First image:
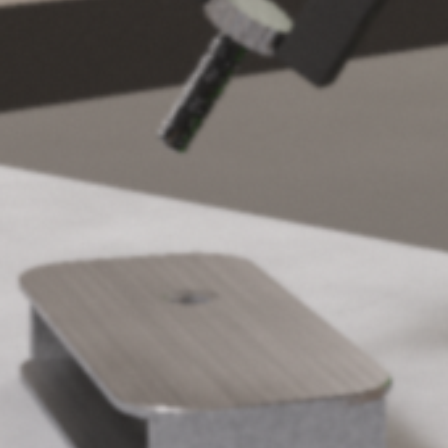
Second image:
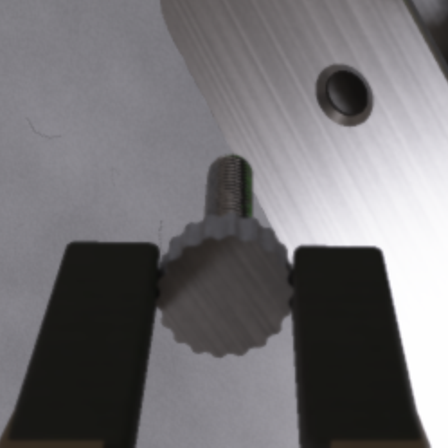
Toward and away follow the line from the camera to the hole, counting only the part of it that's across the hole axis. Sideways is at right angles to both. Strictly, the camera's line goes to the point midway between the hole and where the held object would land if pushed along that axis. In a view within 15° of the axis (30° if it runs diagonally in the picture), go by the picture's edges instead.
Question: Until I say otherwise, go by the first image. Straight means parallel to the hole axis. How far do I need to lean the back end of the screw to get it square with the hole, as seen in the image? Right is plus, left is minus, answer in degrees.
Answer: -31°
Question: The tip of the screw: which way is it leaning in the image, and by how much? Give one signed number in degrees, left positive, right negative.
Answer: 31°
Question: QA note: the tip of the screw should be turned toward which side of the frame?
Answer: Right
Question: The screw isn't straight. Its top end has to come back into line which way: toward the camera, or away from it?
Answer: away
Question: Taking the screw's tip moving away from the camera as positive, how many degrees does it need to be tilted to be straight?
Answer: -12°
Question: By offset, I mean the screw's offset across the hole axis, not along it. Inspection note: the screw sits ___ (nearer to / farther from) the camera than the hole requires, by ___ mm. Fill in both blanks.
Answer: Nearer to, 0.7 mm
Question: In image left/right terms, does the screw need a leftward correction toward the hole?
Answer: No
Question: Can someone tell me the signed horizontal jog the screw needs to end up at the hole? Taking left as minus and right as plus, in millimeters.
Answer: +3.2 mm
